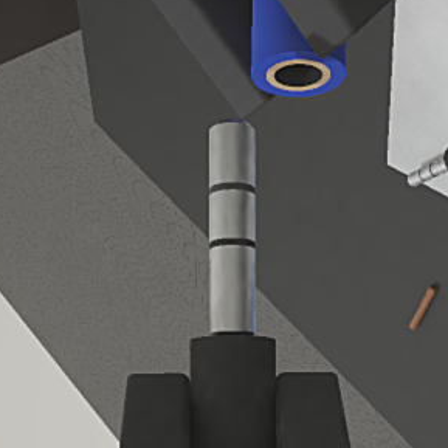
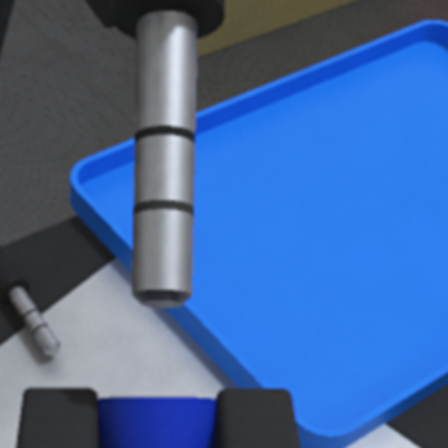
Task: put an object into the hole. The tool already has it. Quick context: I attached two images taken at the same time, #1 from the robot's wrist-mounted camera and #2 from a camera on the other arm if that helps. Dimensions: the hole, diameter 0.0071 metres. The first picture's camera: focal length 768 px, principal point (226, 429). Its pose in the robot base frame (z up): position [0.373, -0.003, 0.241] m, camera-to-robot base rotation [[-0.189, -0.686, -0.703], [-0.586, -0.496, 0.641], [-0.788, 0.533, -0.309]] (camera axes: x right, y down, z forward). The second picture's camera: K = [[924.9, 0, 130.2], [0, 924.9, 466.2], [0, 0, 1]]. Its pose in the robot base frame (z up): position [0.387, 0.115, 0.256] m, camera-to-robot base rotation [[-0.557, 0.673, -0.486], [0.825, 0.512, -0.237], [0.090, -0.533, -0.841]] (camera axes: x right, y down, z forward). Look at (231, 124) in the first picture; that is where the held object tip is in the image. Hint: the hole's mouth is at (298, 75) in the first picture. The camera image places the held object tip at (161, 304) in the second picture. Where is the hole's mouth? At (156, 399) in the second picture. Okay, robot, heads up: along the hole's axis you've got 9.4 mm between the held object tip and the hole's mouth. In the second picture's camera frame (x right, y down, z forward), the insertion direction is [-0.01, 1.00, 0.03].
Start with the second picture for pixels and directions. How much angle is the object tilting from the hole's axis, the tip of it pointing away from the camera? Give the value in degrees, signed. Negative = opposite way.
-2

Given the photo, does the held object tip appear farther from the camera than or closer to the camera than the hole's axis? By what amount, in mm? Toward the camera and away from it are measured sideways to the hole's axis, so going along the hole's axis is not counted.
closer, 11 mm

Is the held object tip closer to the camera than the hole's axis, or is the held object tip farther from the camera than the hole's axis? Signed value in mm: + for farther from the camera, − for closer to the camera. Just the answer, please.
-11

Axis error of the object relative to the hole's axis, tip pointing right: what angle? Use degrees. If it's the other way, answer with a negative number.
-1

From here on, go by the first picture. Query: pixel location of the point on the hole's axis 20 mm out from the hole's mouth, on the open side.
(295, 211)

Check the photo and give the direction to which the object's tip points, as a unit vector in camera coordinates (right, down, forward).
[0.00, -1.00, 0.00]

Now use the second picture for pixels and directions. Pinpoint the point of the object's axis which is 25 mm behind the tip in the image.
(166, 64)

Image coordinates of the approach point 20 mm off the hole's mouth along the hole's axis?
(158, 225)

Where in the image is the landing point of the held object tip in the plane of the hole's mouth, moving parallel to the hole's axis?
(161, 394)

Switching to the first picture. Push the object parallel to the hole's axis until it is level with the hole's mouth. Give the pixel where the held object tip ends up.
(233, 58)

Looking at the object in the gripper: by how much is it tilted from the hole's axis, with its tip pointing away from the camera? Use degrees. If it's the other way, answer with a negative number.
-2

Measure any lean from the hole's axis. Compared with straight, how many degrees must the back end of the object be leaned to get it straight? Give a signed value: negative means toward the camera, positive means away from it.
-2°
